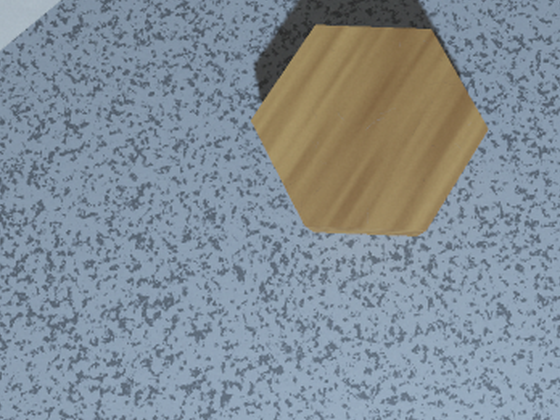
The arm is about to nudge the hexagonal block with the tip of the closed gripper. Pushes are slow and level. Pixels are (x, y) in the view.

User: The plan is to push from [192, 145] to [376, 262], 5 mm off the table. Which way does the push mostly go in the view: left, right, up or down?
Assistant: right

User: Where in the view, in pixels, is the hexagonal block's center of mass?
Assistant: [369, 136]

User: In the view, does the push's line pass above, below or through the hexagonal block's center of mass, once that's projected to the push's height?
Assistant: Below it

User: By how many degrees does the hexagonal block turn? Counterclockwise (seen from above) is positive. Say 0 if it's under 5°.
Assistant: 60
